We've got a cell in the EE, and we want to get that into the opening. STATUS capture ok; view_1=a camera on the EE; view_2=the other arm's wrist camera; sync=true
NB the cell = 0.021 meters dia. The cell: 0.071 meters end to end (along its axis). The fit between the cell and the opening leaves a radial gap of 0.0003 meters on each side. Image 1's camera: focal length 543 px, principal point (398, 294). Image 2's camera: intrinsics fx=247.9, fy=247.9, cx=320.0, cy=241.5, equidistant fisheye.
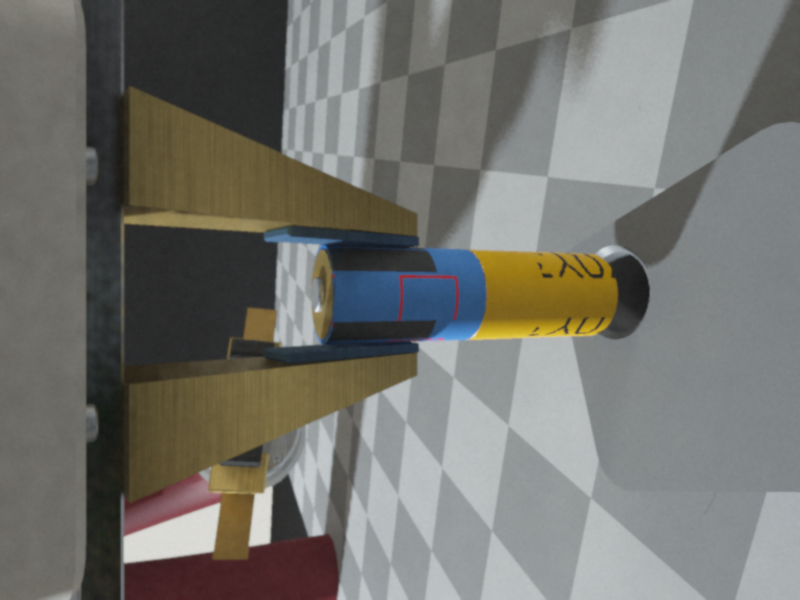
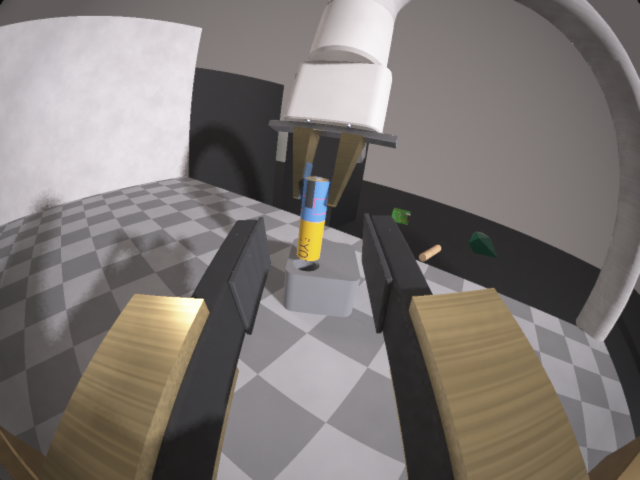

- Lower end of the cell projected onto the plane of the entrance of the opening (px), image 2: (307, 263)
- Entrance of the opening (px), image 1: (612, 292)
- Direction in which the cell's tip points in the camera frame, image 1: [0.93, 0.00, 0.37]
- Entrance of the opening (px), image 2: (306, 264)
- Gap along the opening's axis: 8.8 mm
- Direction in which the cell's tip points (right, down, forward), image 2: [-0.13, 0.90, 0.42]
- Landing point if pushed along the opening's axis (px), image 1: (615, 294)
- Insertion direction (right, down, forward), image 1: [0.93, 0.00, 0.37]
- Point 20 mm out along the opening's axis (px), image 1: (550, 292)
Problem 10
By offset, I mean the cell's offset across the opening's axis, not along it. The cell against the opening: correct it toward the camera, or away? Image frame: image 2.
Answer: toward the camera
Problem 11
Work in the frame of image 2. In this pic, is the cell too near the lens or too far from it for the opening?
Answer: Too far
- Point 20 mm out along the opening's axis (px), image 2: (308, 244)
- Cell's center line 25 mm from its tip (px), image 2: (311, 230)
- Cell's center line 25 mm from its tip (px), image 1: (505, 294)
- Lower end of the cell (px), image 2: (308, 255)
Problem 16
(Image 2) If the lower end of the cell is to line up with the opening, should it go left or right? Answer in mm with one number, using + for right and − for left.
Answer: -0.9
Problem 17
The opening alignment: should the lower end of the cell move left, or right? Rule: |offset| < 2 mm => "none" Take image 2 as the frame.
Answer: none
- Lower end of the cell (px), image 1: (588, 294)
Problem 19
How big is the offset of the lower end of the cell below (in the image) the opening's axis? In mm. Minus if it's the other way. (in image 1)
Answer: 0.6
